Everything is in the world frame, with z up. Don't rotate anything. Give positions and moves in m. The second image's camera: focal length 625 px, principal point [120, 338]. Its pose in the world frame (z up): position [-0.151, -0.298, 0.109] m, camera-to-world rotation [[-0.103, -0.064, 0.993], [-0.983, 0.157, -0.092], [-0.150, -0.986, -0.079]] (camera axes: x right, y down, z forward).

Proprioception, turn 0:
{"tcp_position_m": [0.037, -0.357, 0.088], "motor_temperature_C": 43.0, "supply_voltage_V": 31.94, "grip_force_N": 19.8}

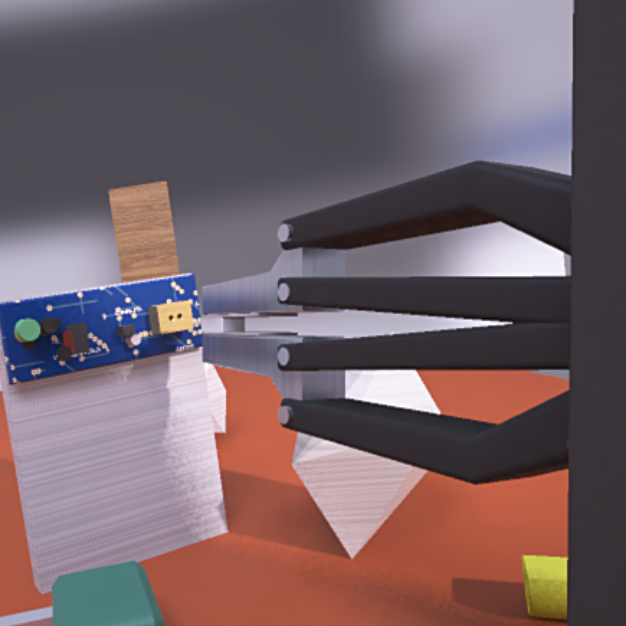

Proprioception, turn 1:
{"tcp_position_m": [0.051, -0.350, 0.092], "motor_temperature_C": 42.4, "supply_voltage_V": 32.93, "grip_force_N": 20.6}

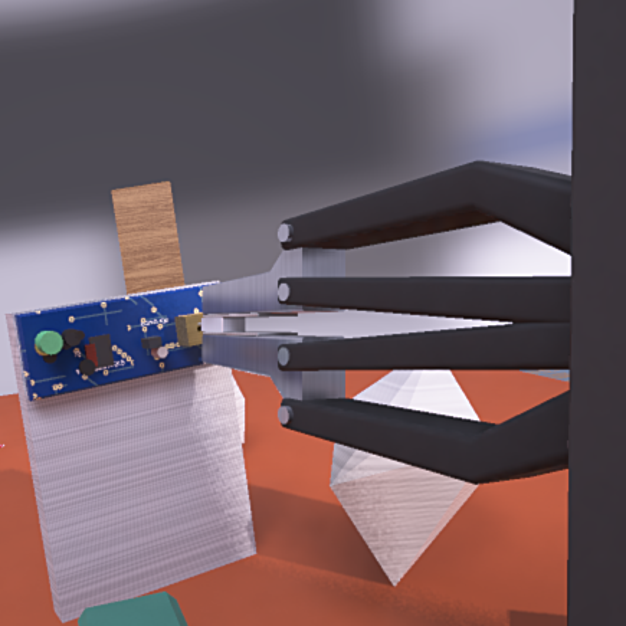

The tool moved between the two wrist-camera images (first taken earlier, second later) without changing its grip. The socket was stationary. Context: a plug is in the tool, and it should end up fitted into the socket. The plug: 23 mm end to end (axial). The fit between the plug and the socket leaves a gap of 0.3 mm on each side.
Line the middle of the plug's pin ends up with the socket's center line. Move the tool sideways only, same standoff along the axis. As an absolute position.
[0.051, -0.350, 0.091]
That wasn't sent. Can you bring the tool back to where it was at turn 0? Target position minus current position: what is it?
[-0.014, -0.007, -0.004]
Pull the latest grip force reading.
20.6 N
